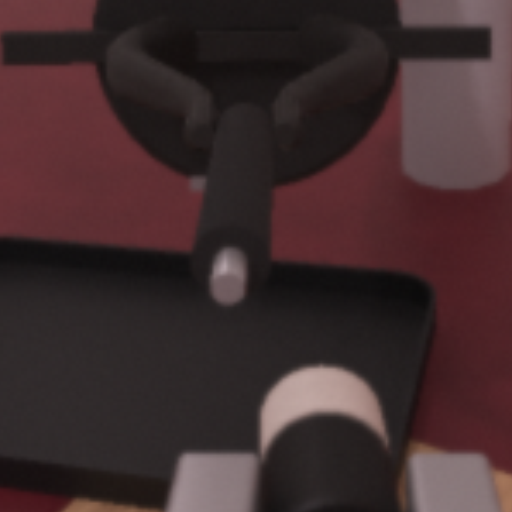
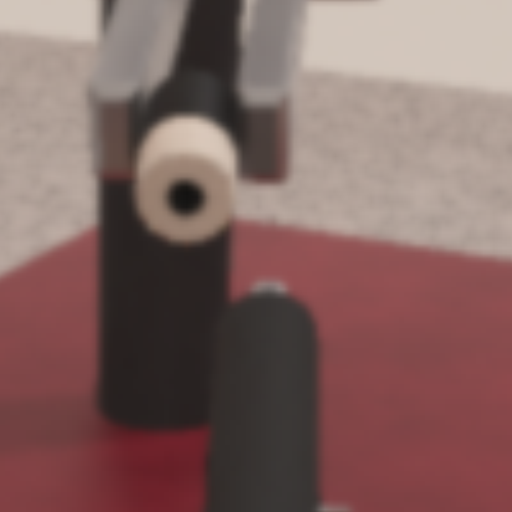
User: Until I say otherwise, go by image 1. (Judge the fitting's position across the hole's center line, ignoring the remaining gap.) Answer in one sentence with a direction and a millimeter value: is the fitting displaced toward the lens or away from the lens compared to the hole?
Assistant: It is displaced 3 mm toward the lens.

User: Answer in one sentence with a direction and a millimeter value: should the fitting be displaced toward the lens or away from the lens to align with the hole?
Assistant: It should be displaced 3 mm away from the lens.

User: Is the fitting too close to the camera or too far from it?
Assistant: Too close

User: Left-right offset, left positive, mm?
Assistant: 10 mm

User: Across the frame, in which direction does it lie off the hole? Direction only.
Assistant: left

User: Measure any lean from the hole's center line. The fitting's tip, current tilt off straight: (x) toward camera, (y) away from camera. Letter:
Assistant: y

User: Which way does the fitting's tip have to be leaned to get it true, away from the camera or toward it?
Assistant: Toward

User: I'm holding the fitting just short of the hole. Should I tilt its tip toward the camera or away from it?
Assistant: Toward the camera.
